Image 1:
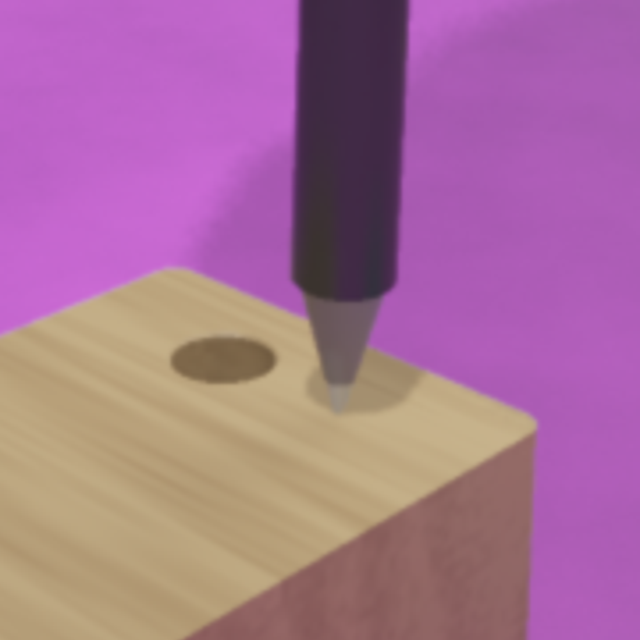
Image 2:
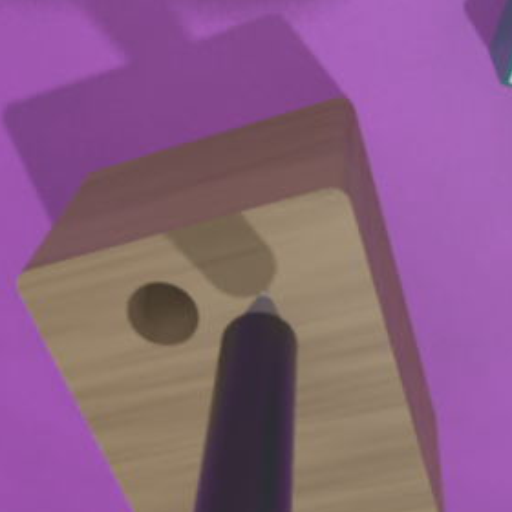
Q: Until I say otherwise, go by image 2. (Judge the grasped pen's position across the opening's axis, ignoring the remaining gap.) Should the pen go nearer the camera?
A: No
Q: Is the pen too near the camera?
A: Yes
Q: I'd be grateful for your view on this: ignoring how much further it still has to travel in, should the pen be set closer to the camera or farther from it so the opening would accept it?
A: farther
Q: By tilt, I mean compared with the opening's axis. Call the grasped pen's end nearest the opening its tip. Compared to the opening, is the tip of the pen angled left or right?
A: Left.
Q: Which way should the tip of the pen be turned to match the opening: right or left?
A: Right
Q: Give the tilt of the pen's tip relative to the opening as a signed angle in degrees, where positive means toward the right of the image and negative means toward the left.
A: -3°
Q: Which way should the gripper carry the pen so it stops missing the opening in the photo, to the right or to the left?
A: It should carry it to the left.
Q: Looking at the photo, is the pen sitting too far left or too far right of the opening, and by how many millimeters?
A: Too far right, 14 mm
